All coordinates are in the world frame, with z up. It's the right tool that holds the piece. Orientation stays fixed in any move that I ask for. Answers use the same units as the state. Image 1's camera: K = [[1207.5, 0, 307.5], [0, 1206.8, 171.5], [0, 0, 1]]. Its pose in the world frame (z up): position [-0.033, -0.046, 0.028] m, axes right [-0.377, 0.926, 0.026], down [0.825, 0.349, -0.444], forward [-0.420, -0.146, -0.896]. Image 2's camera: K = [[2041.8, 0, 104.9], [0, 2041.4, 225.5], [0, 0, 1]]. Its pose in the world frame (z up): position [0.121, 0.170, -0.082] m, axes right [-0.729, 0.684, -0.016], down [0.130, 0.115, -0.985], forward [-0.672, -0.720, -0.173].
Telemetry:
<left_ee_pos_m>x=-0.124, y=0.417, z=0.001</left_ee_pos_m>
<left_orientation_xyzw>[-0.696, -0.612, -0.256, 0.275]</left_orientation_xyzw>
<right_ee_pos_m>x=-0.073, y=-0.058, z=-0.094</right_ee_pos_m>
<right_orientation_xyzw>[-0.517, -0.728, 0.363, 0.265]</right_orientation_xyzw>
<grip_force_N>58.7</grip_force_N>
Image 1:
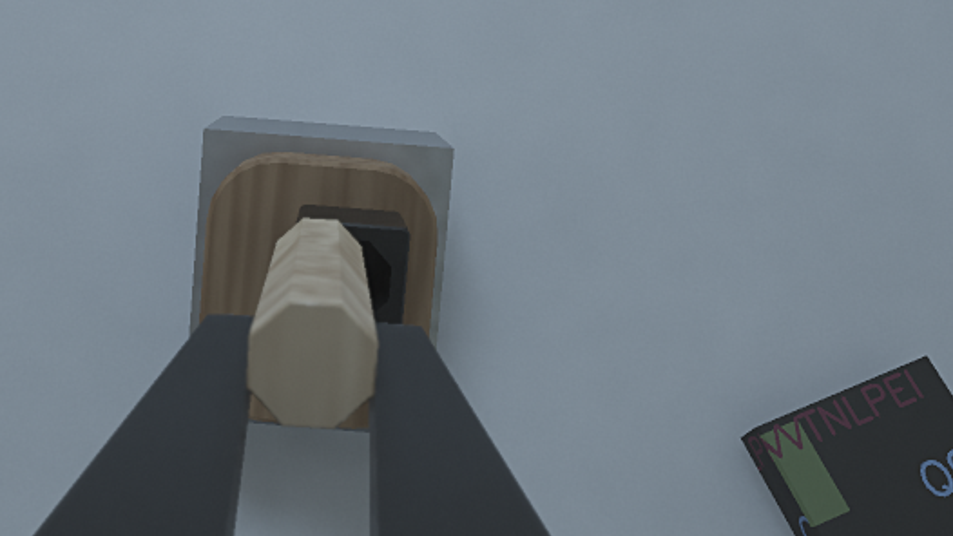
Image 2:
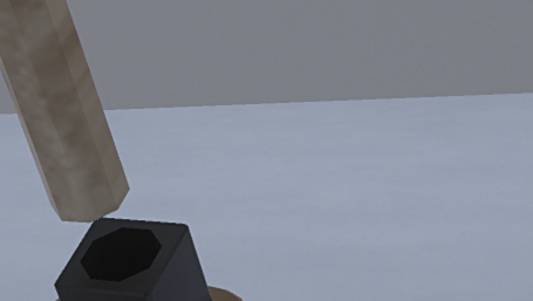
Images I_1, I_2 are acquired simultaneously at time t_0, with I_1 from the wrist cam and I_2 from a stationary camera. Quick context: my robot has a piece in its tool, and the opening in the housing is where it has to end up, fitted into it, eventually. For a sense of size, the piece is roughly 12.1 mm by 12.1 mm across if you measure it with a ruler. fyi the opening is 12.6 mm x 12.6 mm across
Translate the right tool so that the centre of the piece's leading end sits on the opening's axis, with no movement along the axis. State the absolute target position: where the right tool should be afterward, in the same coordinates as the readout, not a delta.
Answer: x=-0.071, y=-0.052, z=-0.096
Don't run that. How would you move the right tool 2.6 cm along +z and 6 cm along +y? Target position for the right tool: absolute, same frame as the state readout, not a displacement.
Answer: x=-0.073, y=0.002, z=-0.068
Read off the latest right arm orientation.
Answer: [-0.517, -0.728, 0.363, 0.265]
